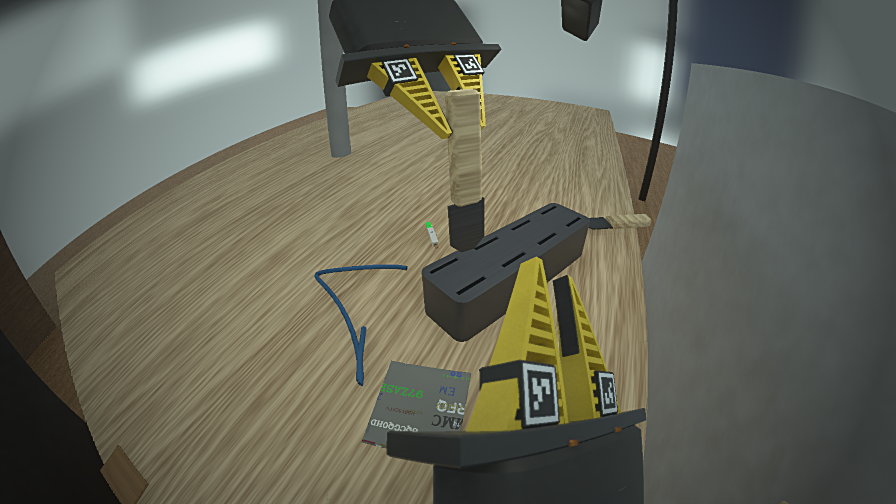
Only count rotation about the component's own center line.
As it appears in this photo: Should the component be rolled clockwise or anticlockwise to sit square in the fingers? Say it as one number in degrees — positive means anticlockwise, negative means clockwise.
10.9
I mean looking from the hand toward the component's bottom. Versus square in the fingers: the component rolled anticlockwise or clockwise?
clockwise
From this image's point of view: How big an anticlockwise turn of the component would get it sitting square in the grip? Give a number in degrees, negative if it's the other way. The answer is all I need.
10.9
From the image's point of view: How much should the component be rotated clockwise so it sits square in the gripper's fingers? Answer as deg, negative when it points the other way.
-10.9
